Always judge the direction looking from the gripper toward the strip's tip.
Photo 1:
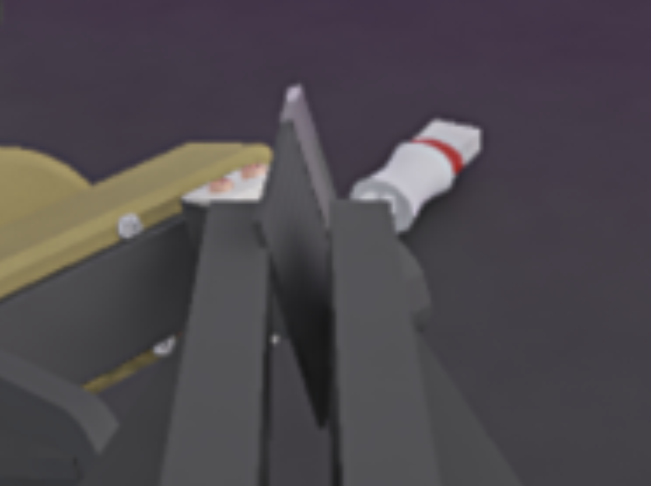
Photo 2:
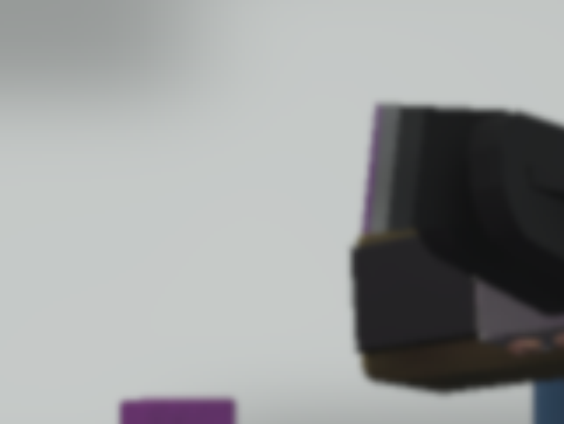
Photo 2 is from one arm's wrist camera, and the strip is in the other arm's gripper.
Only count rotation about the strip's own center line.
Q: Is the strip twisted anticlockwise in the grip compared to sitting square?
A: Yes

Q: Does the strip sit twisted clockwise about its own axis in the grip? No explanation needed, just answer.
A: No
